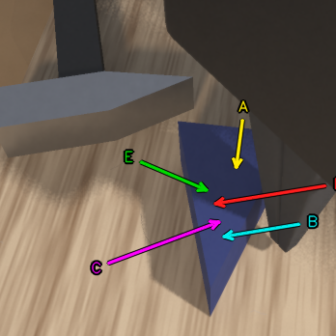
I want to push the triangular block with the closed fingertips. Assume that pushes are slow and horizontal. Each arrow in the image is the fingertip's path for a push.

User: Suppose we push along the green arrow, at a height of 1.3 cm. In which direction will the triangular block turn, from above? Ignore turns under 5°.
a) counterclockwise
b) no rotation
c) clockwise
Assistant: c
